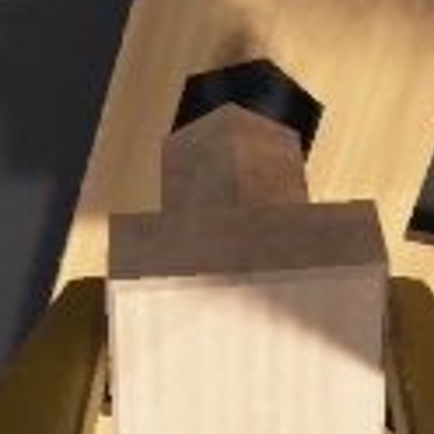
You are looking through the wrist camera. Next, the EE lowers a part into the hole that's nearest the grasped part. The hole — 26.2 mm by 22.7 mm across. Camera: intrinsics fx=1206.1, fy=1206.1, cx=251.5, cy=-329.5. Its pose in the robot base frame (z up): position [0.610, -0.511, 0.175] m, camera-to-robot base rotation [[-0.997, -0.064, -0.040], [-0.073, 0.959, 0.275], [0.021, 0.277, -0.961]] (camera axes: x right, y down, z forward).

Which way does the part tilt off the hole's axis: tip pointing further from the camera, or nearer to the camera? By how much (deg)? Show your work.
If it were straight, the part would be seen about 38° from end-on
It's seen about 39° from end-on
Its back end leans 39 - 38 = 1° further from the camera, so its tip points nearer to the camera
Answer: nearer, 1 degree

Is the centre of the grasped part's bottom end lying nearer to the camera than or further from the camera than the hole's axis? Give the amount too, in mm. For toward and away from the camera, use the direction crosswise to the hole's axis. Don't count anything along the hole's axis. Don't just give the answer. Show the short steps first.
Tip at (229, 164), hole at (245, 125)
Gap along the axis ≈ 5.6 mm
Pushed straight in, it lands at (229, 140)
Its miss has a component of 14.3 px further from the camera
Scale that way ≈ 5.33 px/mm
Offset = 14.3 / 5.33 = 2.7 mm
Answer: further, 2.7 mm

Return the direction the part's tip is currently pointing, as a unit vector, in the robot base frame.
[0.06, -0.01, -1.00]

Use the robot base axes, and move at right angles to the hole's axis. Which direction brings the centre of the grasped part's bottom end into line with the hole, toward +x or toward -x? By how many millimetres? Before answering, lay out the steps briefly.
Move to the right ≈ 2.7 mm, along [-1.00, -0.08, 0.00]
Move further from the camera ≈ -2.7 mm, along [-0.08, 1.00, 0.00]
x: 2.7 × -1.0 + -2.7 × -0.08 = -2.5 mm
Answer: -x, 2.5 mm

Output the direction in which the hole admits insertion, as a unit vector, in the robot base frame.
[0.00, 0.00, -1.00]

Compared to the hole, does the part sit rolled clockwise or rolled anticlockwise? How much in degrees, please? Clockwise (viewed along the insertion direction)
anticlockwise, 15 degrees

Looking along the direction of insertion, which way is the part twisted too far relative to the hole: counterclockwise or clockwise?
counterclockwise

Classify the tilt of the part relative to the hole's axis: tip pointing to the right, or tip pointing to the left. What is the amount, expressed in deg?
left, 3 degrees

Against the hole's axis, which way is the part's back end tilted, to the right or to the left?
right
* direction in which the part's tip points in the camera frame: [-0.08, -0.29, 0.95]
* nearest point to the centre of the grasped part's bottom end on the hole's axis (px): (246, 149)
